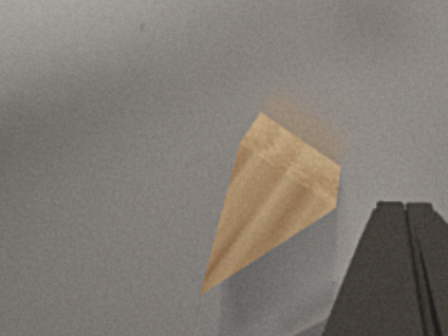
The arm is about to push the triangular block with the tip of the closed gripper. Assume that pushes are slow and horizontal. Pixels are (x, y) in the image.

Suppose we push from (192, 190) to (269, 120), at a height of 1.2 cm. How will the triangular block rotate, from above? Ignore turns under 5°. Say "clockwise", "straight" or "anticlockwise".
clockwise
